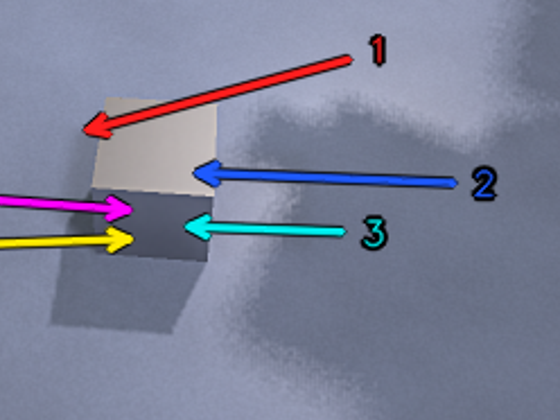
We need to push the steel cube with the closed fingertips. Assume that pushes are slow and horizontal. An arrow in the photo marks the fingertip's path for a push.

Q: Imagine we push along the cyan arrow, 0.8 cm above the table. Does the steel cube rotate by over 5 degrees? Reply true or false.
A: true

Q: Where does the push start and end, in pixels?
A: From (341, 231) to (189, 226)
